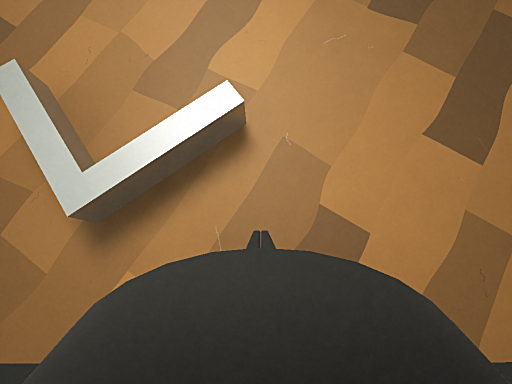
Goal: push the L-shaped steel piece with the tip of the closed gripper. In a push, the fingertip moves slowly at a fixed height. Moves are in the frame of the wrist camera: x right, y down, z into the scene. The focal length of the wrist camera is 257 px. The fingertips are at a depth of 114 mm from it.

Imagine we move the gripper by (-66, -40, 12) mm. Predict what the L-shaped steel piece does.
It slides along with almost no turn.
